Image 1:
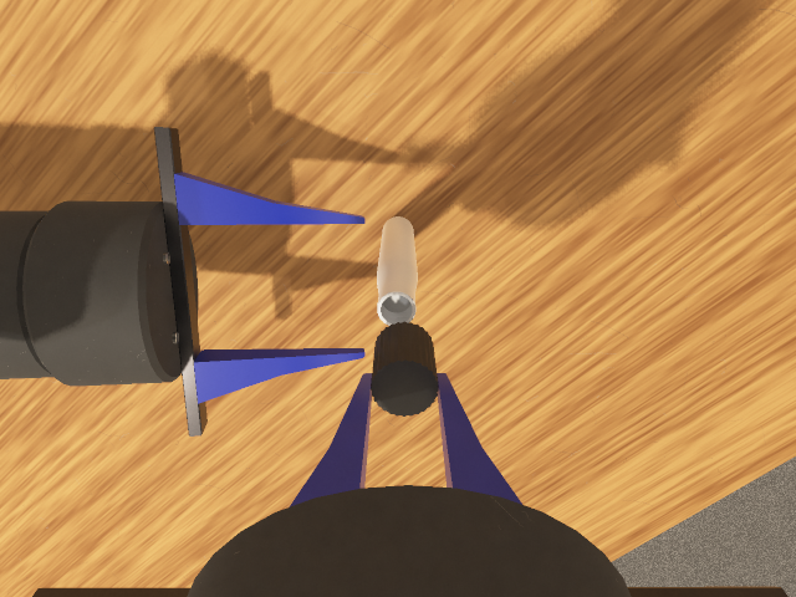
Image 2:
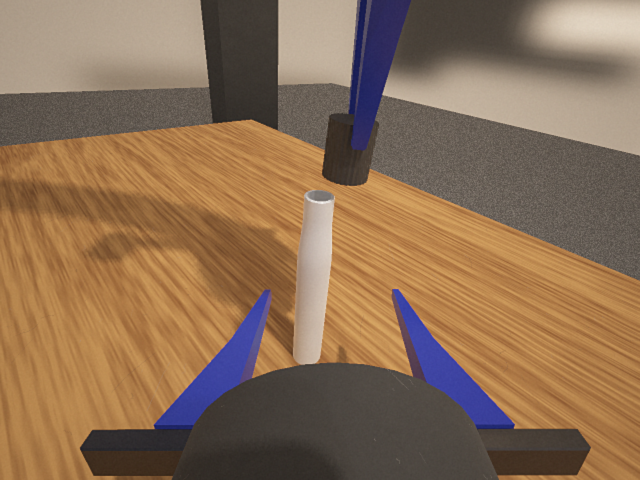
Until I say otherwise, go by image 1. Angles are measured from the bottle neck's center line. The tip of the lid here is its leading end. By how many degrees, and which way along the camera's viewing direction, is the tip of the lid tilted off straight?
2° toward the camera
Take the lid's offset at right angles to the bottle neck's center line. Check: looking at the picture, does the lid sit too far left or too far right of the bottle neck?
Too far right
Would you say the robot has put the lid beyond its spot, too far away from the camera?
Yes
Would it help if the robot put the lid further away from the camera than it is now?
No
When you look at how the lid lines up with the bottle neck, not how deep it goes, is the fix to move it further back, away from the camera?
No
